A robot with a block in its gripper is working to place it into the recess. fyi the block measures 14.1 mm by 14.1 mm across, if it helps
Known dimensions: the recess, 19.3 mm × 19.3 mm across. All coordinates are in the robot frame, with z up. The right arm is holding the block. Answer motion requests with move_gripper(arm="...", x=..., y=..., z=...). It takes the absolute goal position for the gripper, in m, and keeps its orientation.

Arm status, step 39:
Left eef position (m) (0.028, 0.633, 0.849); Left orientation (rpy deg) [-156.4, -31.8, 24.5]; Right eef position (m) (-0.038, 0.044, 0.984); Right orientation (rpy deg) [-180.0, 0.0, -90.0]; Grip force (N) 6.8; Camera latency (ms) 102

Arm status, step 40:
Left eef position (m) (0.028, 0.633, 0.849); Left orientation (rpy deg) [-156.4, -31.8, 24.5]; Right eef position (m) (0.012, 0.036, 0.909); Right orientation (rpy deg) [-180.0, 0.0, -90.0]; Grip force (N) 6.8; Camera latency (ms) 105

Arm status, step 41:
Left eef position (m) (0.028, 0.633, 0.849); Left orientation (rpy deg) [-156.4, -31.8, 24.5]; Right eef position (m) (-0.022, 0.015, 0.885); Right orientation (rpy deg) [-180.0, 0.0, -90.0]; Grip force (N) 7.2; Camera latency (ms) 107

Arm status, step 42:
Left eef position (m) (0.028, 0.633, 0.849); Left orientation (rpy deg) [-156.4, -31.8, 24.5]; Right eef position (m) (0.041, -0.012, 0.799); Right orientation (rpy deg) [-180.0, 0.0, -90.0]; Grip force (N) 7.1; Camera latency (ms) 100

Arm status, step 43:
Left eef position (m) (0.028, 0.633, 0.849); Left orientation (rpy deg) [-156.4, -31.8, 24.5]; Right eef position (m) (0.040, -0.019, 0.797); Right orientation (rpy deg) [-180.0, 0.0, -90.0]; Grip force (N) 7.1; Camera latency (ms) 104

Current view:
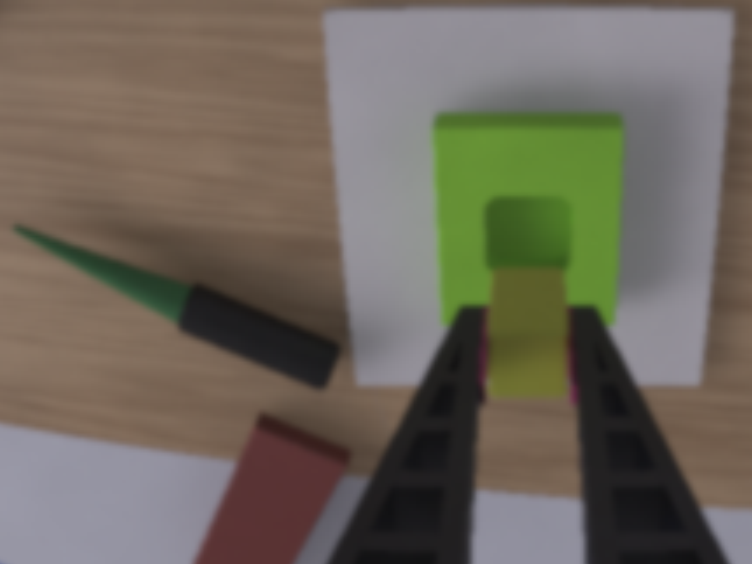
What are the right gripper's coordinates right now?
(0.040, -0.019, 0.797)

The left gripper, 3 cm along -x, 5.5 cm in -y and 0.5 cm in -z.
move_gripper(arm="left", x=-0.002, y=0.578, z=0.844)

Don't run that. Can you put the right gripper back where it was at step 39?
move_gripper(arm="right", x=-0.038, y=0.044, z=0.984)

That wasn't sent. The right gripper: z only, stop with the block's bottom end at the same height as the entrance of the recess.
move_gripper(arm="right", x=0.040, y=-0.019, z=0.771)
